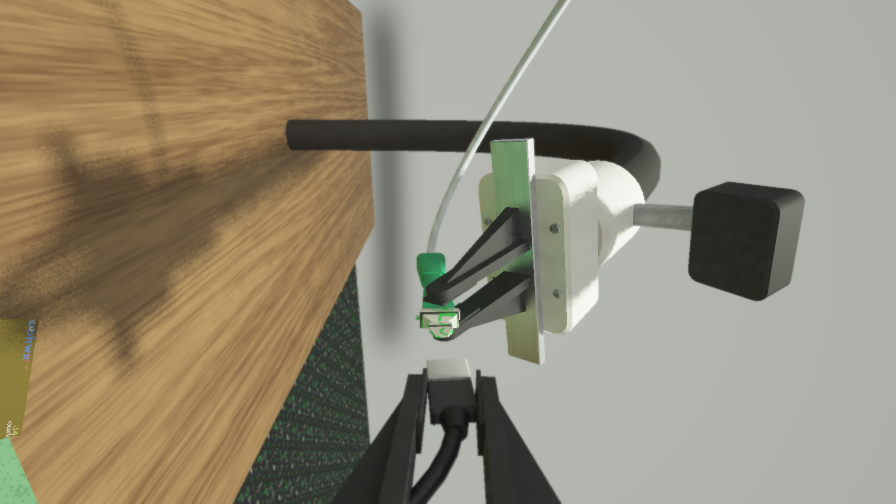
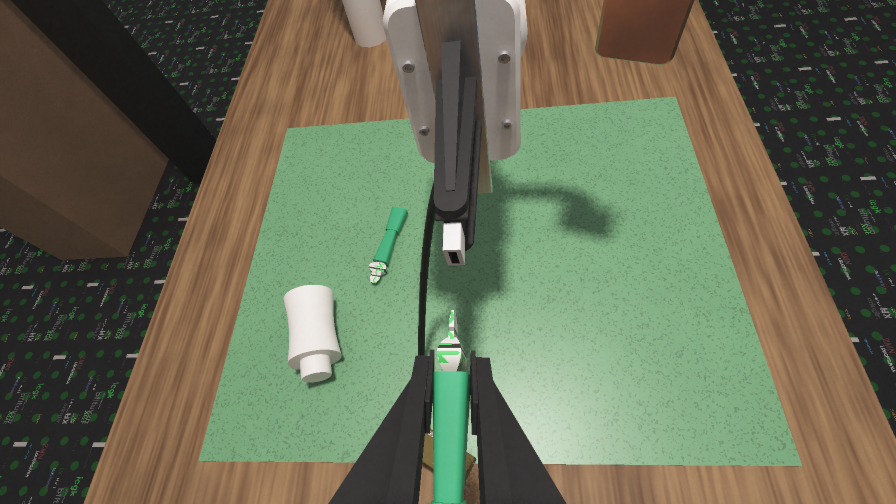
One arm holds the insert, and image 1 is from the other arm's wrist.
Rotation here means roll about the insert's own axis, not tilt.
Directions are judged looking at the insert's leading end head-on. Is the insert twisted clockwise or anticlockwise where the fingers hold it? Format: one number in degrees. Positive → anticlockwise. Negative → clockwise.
-8
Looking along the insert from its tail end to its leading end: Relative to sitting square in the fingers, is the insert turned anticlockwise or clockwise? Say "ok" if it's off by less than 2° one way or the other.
anticlockwise
